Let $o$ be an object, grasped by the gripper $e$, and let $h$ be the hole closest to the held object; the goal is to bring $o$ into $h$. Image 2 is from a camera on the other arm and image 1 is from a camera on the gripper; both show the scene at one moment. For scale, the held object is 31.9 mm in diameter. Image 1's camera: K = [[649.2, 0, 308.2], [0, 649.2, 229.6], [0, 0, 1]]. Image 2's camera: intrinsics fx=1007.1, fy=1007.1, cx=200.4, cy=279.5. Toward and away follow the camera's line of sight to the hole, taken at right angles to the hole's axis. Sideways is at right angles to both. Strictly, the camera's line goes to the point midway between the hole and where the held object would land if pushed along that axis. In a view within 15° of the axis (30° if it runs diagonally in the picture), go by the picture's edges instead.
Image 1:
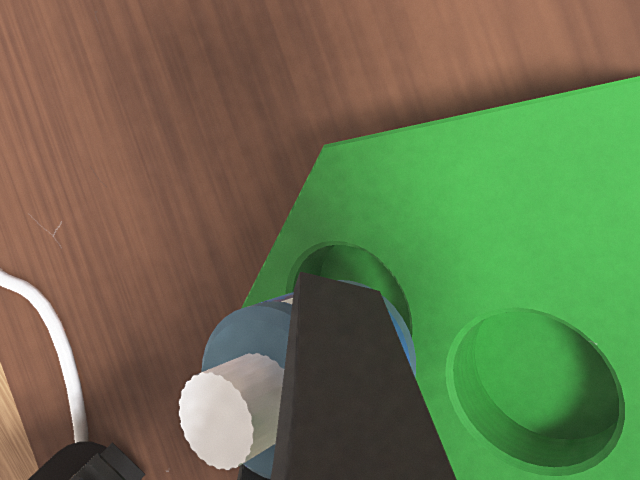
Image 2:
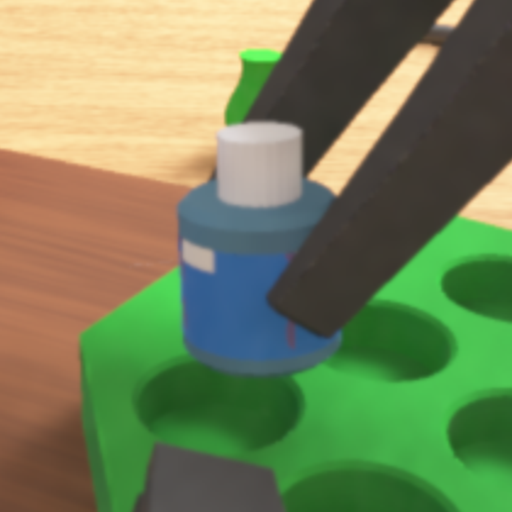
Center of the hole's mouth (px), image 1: (344, 314)
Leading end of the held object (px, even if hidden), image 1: (352, 351)
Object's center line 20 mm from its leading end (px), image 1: (300, 377)
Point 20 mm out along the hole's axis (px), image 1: (293, 344)
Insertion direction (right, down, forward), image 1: [0.59, -0.22, 0.78]
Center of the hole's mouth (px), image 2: (218, 398)
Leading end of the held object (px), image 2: (261, 346)
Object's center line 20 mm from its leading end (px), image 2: (260, 254)
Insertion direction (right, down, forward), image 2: [-0.02, 0.87, 0.48]
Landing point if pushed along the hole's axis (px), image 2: (259, 388)
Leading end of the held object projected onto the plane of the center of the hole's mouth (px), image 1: (376, 334)
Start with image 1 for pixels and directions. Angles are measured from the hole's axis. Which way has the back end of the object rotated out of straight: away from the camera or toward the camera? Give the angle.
Toward the camera, 7°
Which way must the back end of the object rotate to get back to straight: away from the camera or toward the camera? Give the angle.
Away from the camera, 7°
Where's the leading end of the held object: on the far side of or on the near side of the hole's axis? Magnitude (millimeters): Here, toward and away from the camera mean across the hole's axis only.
4.9 mm to the near side
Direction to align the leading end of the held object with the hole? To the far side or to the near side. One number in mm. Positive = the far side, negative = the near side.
4.9
